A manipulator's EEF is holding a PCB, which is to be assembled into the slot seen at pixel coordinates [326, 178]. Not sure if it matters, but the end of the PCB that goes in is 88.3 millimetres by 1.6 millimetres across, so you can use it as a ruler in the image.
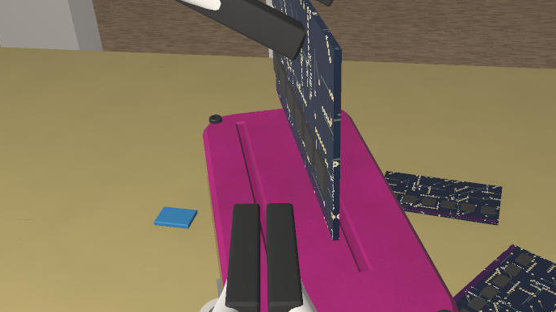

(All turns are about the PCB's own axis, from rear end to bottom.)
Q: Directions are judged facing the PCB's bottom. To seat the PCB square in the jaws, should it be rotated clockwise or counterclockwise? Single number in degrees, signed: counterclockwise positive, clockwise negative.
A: +22
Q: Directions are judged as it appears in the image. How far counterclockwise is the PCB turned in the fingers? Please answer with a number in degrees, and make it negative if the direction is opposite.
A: +22
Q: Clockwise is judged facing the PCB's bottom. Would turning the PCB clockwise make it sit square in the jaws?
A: no
